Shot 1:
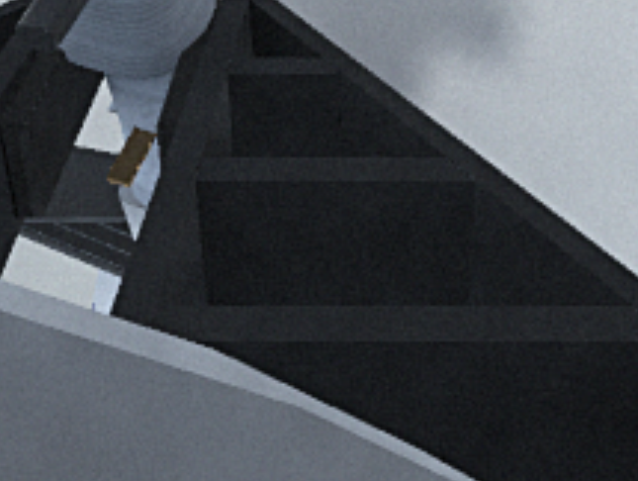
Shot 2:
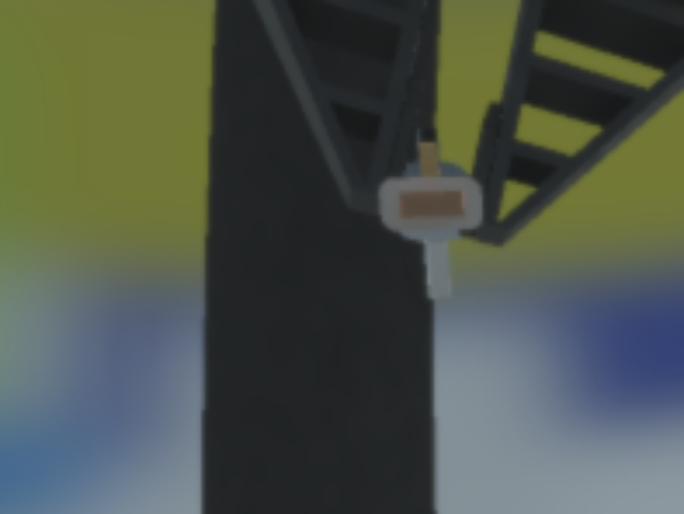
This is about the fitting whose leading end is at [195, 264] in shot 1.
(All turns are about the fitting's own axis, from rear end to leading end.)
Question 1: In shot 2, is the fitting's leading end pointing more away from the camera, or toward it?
toward
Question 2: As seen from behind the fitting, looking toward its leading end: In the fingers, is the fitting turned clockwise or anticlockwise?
clockwise
